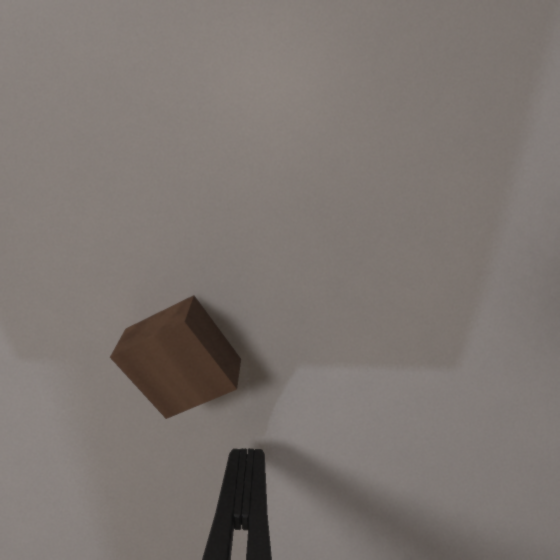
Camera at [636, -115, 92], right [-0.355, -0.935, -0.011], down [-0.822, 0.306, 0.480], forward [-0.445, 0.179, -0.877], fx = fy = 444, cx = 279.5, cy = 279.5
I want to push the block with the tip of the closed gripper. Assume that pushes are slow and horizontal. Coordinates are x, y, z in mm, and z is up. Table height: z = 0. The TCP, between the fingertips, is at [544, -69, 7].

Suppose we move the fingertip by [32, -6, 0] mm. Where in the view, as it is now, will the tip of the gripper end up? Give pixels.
[218, 364]

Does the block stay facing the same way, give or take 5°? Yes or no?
No
